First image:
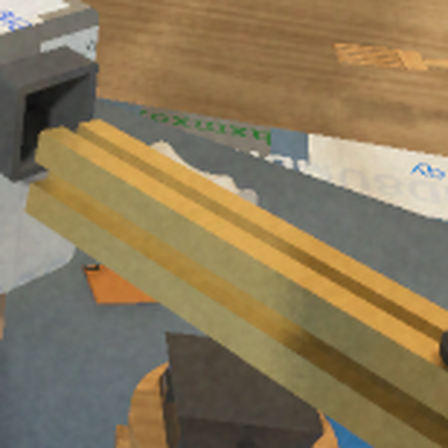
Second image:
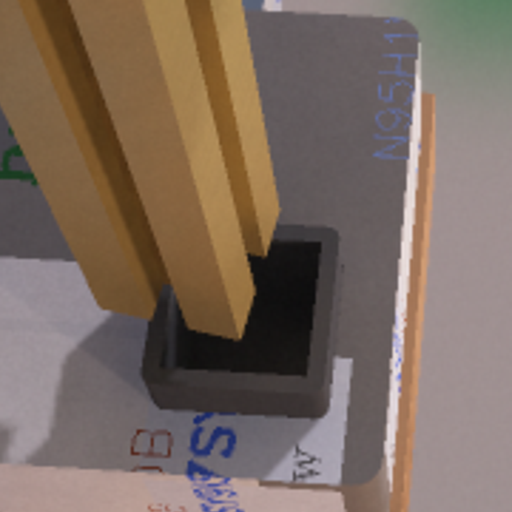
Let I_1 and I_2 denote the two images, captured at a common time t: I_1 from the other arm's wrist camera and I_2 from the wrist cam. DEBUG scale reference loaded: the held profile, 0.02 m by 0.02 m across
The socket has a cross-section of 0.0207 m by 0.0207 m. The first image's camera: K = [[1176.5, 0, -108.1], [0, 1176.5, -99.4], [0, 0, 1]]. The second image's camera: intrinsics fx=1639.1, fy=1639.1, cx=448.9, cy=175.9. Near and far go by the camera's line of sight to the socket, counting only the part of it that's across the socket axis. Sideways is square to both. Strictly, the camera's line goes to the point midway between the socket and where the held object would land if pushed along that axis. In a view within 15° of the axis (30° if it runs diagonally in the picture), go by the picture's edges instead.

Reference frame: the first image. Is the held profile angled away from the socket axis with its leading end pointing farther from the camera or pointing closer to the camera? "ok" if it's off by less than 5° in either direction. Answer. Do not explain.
ok

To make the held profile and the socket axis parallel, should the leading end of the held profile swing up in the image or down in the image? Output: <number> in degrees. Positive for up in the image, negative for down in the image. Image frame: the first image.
2

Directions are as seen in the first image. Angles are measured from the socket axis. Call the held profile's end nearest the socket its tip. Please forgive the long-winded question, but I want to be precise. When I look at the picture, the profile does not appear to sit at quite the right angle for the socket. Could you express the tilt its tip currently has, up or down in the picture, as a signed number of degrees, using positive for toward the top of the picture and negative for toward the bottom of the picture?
-2°

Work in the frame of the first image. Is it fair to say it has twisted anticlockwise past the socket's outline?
No

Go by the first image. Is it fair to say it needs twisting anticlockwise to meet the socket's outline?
Yes
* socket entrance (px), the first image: [55, 122]
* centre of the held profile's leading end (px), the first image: [62, 164]
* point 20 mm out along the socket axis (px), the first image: [115, 161]
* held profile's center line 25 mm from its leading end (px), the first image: [145, 215]
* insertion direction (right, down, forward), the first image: [-0.57, -0.29, 0.77]
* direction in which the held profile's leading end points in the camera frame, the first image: [-0.60, -0.27, 0.75]
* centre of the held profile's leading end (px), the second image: [191, 258]
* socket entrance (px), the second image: [242, 303]
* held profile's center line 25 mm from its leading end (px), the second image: [166, 182]
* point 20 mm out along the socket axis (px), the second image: [225, 243]
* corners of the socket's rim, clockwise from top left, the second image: [180, 233], [321, 242], [307, 376], [159, 367]
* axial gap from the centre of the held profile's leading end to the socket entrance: 7 mm
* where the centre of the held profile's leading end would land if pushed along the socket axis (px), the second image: [198, 279]
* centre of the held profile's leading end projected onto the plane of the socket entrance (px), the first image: [42, 150]
